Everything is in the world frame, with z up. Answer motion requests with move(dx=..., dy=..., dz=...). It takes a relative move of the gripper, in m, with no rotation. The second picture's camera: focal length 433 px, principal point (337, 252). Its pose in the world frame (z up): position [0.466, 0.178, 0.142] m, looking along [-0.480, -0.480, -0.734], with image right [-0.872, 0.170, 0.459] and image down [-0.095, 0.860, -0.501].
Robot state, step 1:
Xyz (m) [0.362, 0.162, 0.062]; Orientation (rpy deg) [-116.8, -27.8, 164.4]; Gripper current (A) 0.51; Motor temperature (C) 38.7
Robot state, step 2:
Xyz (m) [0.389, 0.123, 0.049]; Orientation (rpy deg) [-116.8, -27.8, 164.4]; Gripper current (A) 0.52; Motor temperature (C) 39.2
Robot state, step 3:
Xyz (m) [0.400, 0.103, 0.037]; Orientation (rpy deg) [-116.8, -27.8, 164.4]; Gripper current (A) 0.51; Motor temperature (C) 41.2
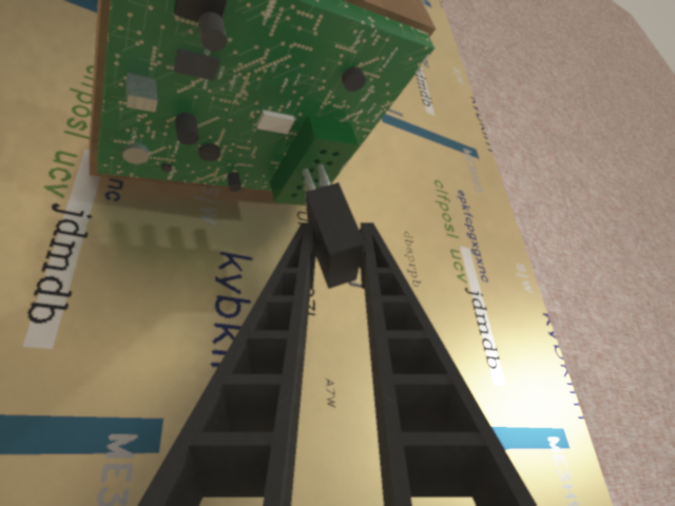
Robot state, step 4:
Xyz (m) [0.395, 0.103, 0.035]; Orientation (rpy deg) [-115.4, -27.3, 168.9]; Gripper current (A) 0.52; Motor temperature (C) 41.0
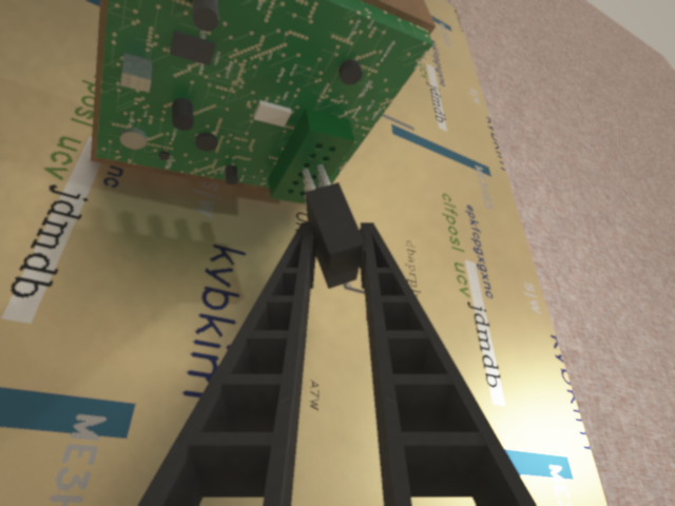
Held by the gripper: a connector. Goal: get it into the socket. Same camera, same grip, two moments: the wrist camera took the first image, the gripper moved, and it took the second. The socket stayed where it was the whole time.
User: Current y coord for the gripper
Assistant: 0.103 m

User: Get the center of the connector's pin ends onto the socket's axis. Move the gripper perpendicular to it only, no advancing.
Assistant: move(dx=0.000, dy=0.000, dz=0.000)
